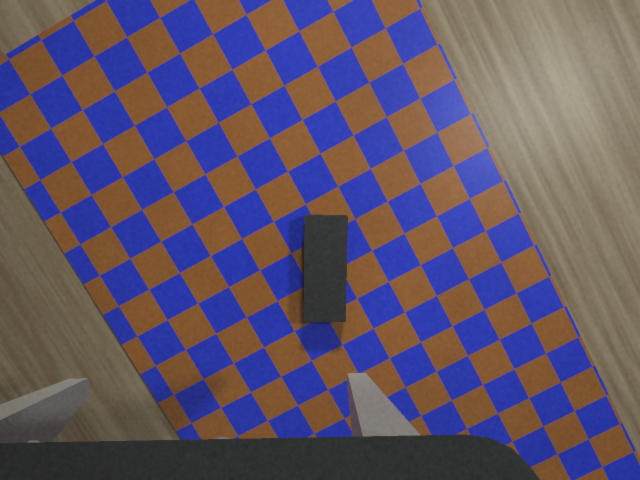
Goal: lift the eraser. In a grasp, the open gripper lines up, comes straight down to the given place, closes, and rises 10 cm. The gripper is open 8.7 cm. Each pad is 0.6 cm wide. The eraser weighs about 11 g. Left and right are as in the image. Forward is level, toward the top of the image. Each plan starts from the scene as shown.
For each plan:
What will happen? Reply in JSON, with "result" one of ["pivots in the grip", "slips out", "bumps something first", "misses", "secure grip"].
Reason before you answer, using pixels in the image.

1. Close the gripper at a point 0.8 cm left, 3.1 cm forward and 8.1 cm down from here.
Open fingertips: [156, 255] and [321, 252]
Their height above the table: 0.1 cm
Way in: a finger hits the eraser at [321, 250].
Answer: {"result": "bumps something first"}

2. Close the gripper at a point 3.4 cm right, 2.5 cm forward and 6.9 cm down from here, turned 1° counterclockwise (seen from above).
Open fingertips: [232, 273] and [407, 266]
Their height above the table: 1.4 cm
Way in: clear.
Between the pads: nothing. They close 0.2 cm short of it.
Answer: {"result": "misses"}

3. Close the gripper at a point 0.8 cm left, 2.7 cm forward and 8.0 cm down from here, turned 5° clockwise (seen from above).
Open fingertips: [156, 256] and [322, 268]
Their height above the table: 0.3 cm
Way in: a finger hits the eraser at [322, 267].
Answer: {"result": "bumps something first"}
